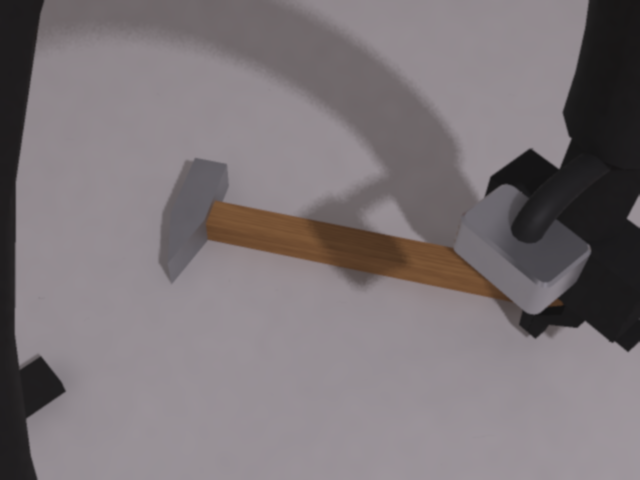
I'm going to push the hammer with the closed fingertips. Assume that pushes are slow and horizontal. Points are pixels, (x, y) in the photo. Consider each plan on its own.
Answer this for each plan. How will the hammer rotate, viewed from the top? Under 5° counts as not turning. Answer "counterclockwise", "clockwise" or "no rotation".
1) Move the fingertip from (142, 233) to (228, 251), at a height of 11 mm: counterclockwise
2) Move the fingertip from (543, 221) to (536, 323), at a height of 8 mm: clockwise
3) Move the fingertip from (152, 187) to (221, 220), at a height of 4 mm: no rotation
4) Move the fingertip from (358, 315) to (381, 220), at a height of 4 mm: counterclockwise
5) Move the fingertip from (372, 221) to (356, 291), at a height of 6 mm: clockwise
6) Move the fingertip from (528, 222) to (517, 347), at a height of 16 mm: clockwise
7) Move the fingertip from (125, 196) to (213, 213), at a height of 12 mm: no rotation
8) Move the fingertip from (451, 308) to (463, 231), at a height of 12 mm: counterclockwise
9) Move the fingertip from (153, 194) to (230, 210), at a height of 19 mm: no rotation
